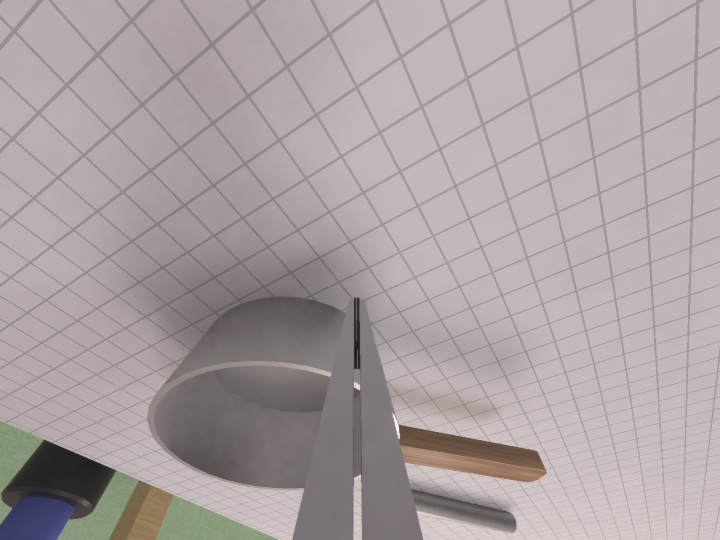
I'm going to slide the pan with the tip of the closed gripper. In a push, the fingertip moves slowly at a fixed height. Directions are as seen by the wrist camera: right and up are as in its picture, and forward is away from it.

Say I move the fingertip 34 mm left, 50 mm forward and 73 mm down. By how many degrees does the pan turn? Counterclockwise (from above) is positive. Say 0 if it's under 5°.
0

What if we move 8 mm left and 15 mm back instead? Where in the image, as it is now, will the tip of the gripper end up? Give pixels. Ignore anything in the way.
(336, 312)

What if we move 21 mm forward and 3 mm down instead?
(357, 308)

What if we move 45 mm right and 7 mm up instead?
(456, 292)

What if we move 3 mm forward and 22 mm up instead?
(356, 259)

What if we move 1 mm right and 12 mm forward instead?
(358, 304)

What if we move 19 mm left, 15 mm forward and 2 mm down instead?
(319, 308)

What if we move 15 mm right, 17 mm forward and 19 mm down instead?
(387, 340)
